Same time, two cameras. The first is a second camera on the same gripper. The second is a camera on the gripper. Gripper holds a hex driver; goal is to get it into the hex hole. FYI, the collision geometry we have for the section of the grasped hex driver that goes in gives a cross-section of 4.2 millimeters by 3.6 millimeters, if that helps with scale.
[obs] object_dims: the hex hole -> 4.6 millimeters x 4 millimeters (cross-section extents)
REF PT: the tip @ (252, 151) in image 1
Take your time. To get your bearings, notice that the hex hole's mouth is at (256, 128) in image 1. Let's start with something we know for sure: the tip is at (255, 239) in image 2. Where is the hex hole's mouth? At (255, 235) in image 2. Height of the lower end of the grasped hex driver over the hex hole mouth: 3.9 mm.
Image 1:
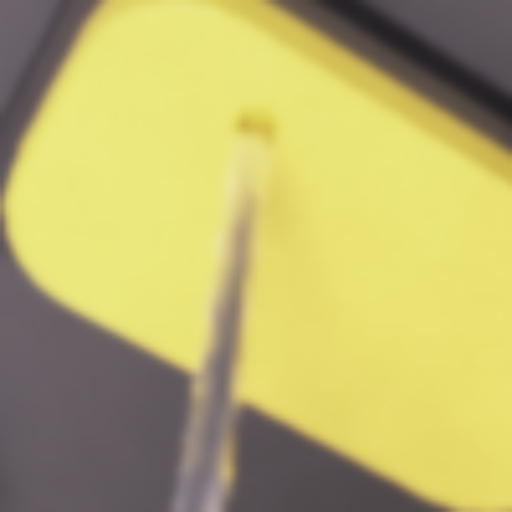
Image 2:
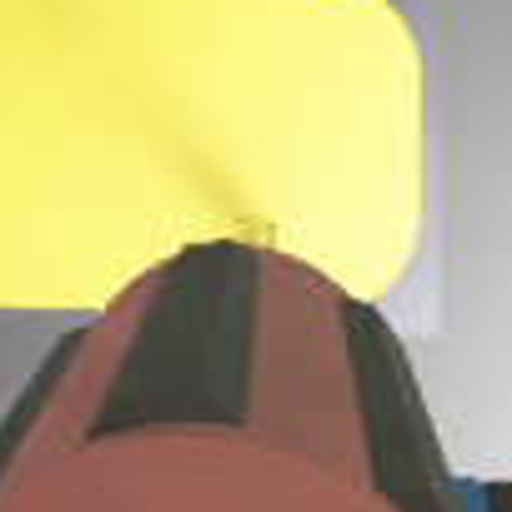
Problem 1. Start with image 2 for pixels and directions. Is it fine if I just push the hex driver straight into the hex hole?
Yes. It's lined up and straight, so guide it straight in.
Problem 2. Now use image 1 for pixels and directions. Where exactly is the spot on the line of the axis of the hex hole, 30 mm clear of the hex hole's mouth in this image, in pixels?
(229, 308)
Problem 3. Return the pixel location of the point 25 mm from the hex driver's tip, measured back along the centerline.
(231, 301)
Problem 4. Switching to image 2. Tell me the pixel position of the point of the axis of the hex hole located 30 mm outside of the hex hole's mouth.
(251, 273)
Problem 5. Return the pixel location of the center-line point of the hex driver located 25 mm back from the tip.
(251, 272)
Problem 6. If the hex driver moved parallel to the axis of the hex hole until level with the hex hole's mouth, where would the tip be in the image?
(255, 235)
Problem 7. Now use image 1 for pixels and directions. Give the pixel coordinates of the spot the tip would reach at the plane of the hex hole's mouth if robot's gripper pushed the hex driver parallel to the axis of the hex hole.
(256, 129)
